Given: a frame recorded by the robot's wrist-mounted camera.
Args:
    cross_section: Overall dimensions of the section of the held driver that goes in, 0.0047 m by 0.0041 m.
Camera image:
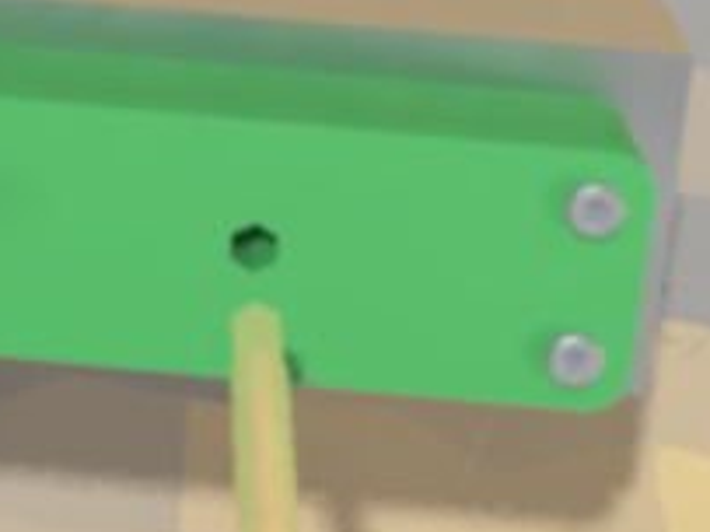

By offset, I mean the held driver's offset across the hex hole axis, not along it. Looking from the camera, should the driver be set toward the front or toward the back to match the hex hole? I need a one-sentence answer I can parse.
It should be set toward the front.

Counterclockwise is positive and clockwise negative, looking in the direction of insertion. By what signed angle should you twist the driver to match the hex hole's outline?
-8°
